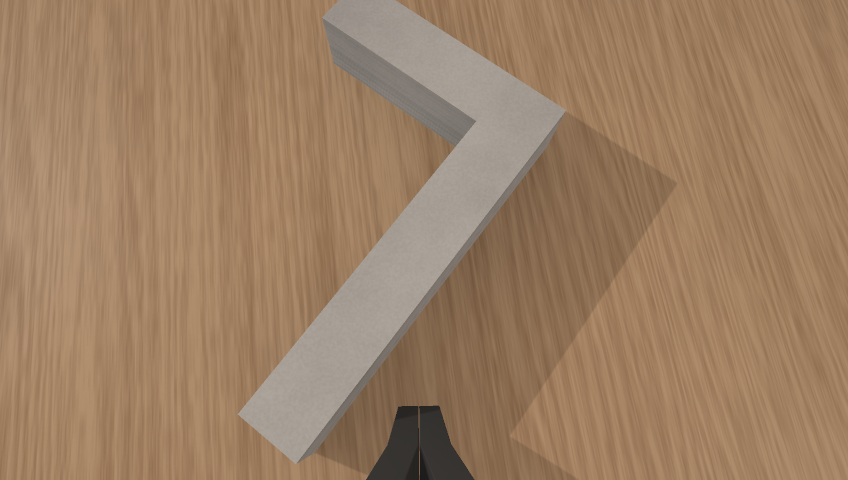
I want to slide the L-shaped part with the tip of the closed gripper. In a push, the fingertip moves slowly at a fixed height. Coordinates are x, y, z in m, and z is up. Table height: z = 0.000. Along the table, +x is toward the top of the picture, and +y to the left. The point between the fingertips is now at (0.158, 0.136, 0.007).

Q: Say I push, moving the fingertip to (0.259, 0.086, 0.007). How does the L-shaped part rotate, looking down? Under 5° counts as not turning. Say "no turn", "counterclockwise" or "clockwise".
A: no turn
